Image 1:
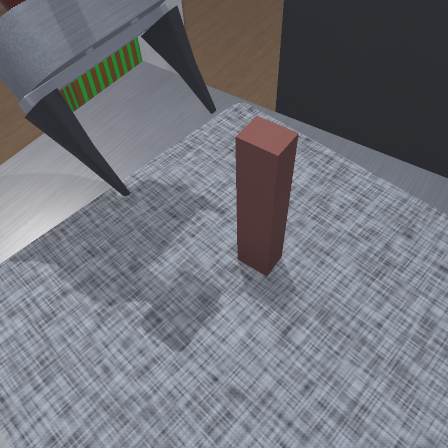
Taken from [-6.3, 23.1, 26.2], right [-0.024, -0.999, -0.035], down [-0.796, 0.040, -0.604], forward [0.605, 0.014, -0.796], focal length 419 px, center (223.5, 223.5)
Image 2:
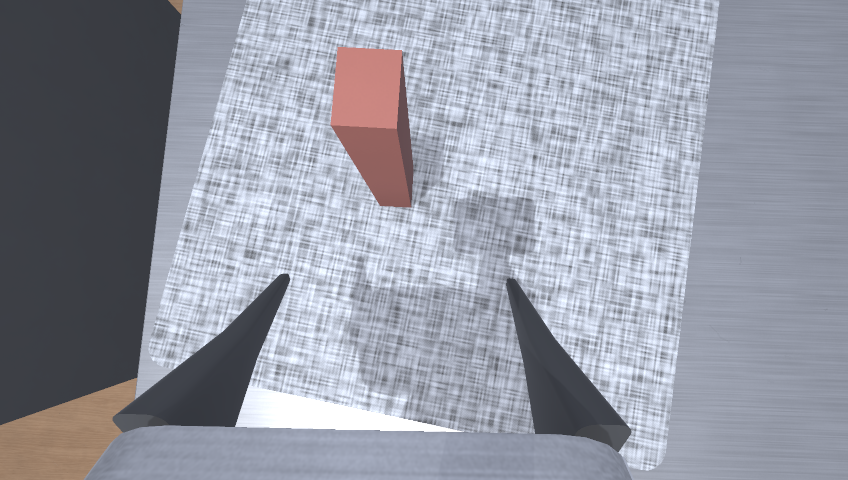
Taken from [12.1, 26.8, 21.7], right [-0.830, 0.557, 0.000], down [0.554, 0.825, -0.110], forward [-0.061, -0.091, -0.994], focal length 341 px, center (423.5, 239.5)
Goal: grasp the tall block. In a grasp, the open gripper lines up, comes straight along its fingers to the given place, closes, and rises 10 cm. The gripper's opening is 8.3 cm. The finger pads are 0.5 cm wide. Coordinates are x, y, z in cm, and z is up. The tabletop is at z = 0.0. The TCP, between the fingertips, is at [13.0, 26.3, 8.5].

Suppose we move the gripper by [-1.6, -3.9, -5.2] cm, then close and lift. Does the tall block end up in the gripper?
No.

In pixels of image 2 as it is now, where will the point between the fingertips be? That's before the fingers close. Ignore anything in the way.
[390, 202]

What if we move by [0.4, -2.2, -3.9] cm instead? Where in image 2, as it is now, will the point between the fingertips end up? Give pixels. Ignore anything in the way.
[372, 246]

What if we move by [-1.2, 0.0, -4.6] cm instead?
[423, 266]

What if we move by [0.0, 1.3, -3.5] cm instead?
[418, 302]
